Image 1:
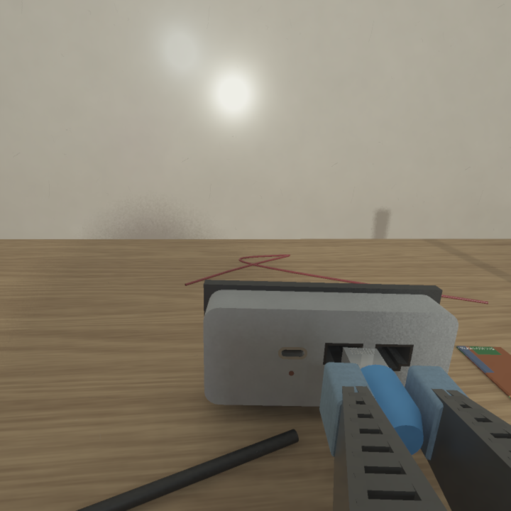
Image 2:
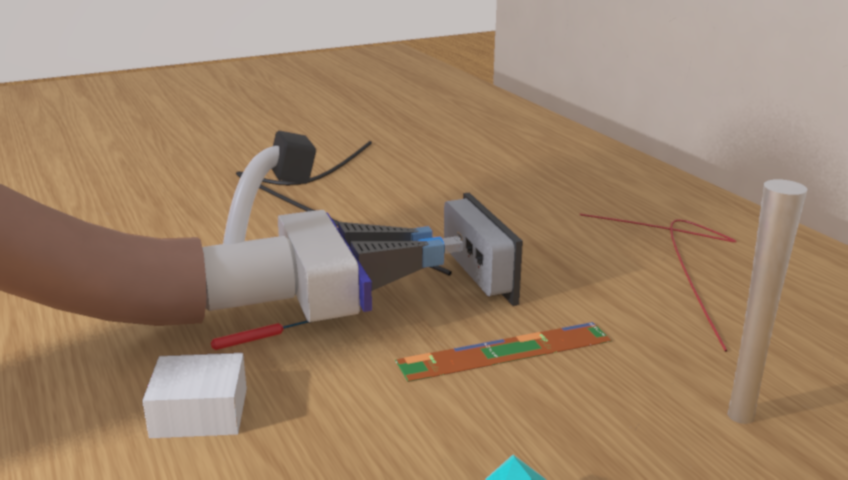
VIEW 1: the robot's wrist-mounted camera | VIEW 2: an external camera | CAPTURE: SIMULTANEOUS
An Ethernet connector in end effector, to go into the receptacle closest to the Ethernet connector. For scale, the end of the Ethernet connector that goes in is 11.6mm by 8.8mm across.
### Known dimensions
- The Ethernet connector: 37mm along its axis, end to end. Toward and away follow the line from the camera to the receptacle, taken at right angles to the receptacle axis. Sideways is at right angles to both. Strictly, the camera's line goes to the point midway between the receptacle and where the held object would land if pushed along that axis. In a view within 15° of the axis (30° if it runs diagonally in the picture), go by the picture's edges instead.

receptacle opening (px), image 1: [342, 354]
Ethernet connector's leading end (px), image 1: [358, 356]
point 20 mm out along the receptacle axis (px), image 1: [359, 389]
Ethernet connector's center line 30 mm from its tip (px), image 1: [392, 420]
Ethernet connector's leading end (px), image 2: [460, 243]
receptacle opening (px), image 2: [469, 246]
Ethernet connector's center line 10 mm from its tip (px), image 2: [448, 245]
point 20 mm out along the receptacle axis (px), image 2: [444, 249]
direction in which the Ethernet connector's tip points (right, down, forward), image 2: [0.94, -0.14, 0.31]
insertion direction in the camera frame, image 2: [0.94, -0.14, 0.31]
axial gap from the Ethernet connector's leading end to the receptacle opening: 8 mm
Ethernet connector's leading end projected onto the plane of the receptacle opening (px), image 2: [470, 241]
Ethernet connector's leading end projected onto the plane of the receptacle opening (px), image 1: [351, 343]

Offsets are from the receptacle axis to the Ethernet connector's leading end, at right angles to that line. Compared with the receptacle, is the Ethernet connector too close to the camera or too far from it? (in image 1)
Too close

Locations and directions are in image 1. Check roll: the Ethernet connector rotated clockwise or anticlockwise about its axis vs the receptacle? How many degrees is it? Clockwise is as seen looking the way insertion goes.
clockwise, 0.7 degrees

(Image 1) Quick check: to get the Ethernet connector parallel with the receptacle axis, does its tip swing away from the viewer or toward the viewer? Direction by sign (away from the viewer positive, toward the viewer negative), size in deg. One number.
-0.5

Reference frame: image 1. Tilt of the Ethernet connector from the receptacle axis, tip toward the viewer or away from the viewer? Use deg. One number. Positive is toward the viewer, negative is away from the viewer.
-0.5
